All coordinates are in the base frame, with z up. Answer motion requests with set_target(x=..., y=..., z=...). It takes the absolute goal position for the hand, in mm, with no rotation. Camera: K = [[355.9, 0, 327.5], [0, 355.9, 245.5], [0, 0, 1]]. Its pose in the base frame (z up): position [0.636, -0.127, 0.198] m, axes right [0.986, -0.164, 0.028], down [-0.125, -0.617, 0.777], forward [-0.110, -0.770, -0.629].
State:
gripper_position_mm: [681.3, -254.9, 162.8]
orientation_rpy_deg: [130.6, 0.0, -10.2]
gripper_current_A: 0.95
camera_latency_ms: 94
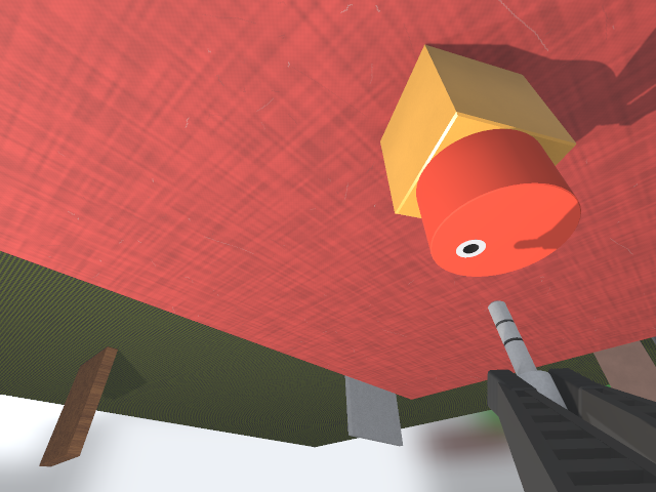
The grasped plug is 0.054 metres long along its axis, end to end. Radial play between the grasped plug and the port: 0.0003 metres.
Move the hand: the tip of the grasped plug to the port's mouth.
set_target(x=680.5, y=-257.8, z=133.3)
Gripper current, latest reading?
0.95 A
